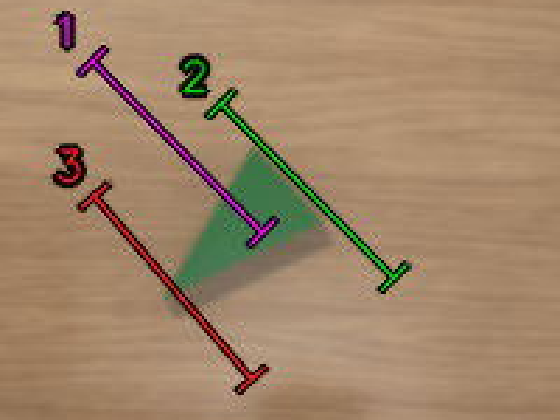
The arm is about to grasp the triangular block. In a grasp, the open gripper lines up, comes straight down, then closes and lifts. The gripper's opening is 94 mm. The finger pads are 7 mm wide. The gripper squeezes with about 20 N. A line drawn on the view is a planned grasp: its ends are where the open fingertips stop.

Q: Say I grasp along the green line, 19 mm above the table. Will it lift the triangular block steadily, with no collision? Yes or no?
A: No
